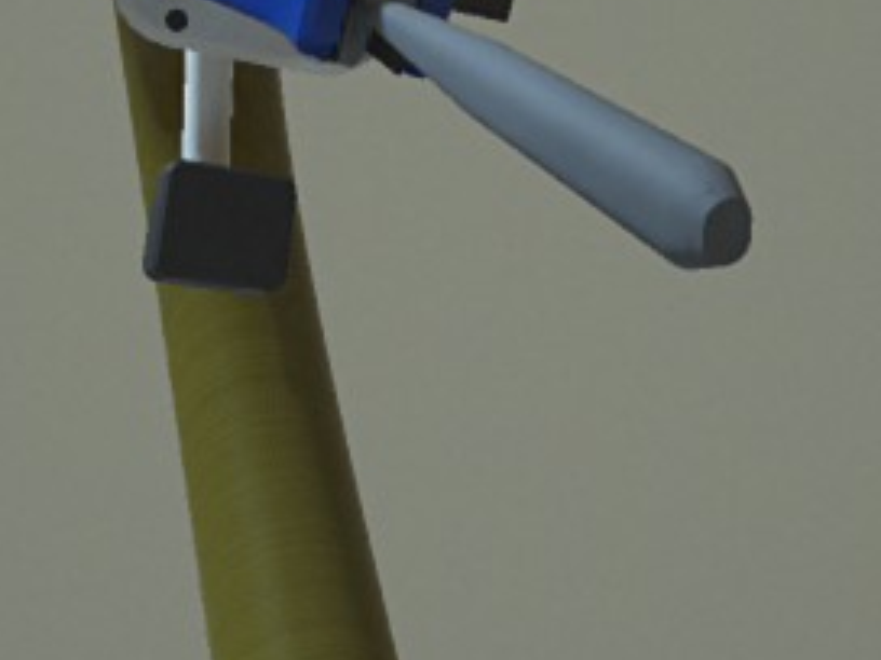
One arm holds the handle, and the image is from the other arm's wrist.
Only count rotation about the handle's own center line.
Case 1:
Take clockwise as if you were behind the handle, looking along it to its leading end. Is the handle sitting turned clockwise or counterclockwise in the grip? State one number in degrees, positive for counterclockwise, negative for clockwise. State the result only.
-18
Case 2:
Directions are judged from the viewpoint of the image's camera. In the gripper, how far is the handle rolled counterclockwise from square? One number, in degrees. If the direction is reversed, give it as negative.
18
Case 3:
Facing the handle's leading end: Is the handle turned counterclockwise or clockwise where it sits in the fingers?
Counterclockwise
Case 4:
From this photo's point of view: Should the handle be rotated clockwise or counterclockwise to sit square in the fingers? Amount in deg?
18° clockwise
